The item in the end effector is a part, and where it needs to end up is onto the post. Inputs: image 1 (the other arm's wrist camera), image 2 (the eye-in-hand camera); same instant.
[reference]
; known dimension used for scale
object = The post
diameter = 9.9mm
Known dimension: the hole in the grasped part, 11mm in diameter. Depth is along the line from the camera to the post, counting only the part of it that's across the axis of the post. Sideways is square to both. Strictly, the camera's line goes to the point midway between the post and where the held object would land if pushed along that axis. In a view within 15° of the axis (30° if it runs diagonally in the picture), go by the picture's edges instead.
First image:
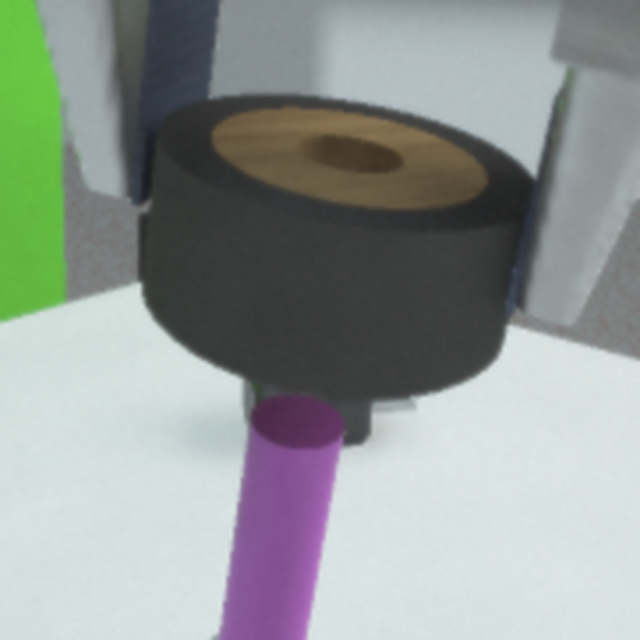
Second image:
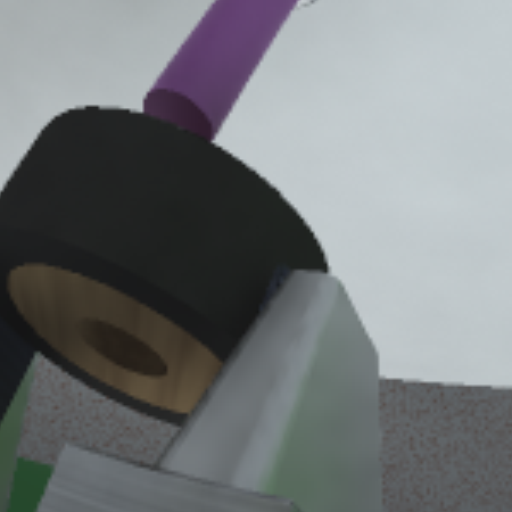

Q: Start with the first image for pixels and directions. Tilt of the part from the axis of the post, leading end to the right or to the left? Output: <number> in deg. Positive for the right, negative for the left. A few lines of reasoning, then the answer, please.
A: Leading end at (324, 307)
10 mm back along its center line: (339, 221)
If it were straight, that would be at (338, 222)
The difference has a component of 0.6 px to the right
At about 9.66 px/mm, that's 0.6 / 9.66 = 0.1 mm
Its tail end leans asin(0.1 / 10) = 1° that way, so its leading end points to the left
Answer: -1
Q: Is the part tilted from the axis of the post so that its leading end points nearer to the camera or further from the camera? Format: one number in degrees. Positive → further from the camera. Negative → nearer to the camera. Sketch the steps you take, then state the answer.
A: Leading end at (324, 307)
10 mm back along its center line: (339, 221)
If it were straight, that would be at (338, 222)
The difference has a component of 1.3 px further from the camera
At about 3.91 px/mm, that's 1.3 / 3.91 = 0.3 mm
Its tail end leans asin(0.3 / 10) = 2° that way, so its leading end points nearer to the camera
Answer: -2
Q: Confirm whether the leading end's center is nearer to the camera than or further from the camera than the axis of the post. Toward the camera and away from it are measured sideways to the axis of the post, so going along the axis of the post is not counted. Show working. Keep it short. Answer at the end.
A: The first image: leading end at (324, 307), post at (297, 421)
The second image: leading end at (178, 225), post at (177, 121)
Let g be the gap along the axis, d the offset away from the first image's camera, and s the offset to the right in the first image
s ≈ 0.9 mm
In the first image it looks 12.2 mm out along the axis: 0.83 g + 0.56 d = 12.2
In the second image it looks 6.5 mm across the axis (right is positive): 0.88 d - 0.48 s = 6.5
Solving: g = 9.4 mm, d = 7.9 mm
Answer: further
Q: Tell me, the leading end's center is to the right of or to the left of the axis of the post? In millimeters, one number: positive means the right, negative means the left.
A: +0.9
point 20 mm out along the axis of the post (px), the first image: (325, 248)
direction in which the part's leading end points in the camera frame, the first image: [-0.17, 0.92, 0.35]
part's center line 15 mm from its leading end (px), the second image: (129, 329)
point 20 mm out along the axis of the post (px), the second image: (102, 247)
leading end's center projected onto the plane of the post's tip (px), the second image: (208, 169)
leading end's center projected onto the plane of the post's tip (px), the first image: (312, 381)
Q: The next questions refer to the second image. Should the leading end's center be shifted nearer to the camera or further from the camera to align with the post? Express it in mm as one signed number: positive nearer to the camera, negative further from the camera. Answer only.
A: +4.8
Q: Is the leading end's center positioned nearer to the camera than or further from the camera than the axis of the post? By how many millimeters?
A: further, 4.8 mm
